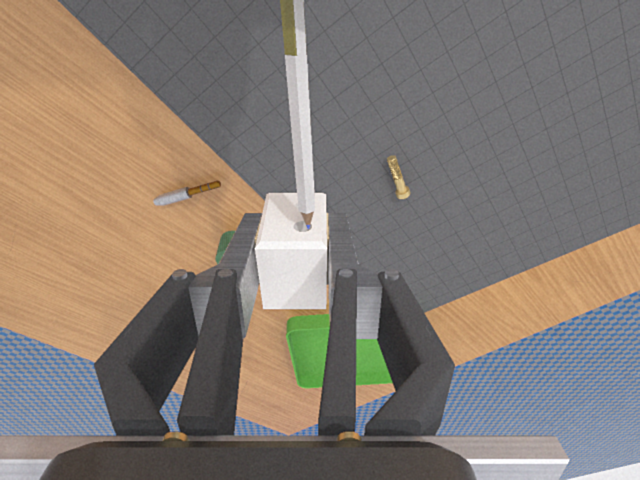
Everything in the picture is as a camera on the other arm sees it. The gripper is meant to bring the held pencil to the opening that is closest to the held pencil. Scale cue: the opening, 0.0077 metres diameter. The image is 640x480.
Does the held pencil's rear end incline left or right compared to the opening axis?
Left

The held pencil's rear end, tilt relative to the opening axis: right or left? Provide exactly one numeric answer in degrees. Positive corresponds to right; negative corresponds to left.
-2

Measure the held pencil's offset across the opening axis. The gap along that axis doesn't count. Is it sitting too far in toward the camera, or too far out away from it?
Too far in toward the camera

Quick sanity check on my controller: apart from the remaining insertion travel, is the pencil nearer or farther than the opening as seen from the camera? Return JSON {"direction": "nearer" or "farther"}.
{"direction": "nearer"}
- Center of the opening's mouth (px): (302, 226)
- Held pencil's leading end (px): (308, 228)
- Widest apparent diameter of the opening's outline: 19 px
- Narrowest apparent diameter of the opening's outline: 11 px
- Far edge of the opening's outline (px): (302, 221)
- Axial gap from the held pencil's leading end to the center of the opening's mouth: 1.4 mm
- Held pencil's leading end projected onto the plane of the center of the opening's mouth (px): (308, 231)
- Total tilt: 2°
